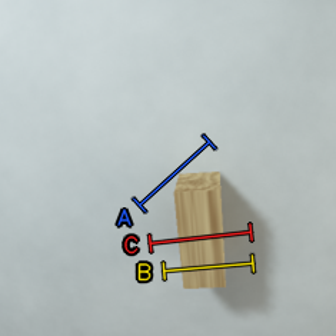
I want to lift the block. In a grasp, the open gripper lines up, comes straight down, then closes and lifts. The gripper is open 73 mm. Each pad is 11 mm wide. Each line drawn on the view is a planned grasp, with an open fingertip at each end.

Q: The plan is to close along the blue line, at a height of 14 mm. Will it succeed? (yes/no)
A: no
